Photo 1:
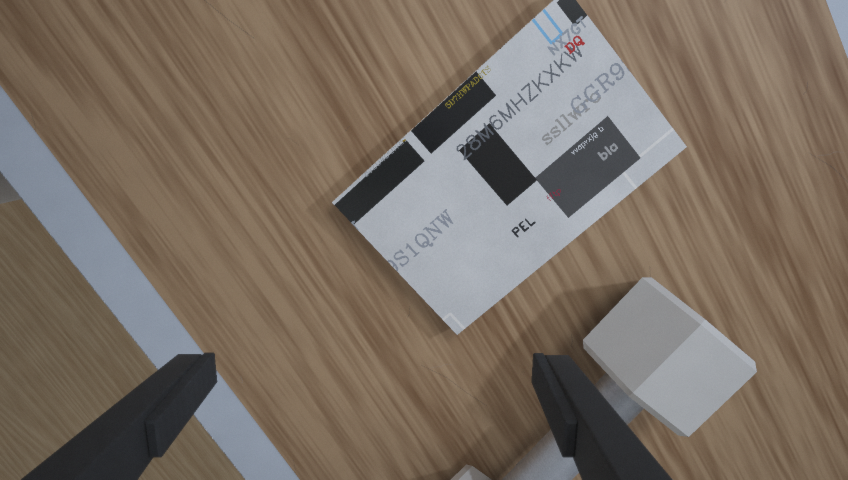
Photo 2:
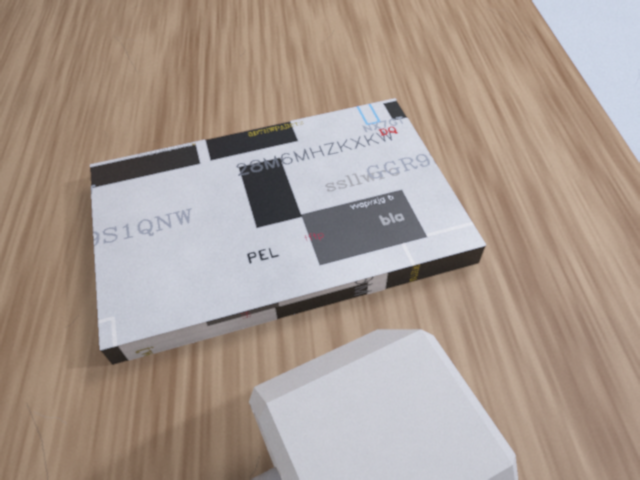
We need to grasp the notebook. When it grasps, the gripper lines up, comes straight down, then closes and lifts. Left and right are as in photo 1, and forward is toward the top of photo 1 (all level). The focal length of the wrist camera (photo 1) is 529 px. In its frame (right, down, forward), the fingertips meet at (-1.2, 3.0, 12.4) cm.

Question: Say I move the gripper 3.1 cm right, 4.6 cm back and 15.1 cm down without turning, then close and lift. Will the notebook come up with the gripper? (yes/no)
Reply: no

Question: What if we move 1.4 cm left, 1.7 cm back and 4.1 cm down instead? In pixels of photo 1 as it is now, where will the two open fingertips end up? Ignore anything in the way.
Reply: (223, 356) and (457, 356)

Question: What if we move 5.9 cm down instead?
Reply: (280, 285) and (496, 285)

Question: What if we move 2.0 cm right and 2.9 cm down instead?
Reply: (322, 319) and (579, 320)

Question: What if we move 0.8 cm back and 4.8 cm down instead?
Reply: (273, 318) and (500, 319)

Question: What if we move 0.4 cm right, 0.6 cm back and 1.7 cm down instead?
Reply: (256, 355) and (531, 356)

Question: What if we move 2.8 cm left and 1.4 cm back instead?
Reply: (104, 421) and (412, 421)

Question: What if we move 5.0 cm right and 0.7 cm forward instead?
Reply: (431, 338) and (747, 339)
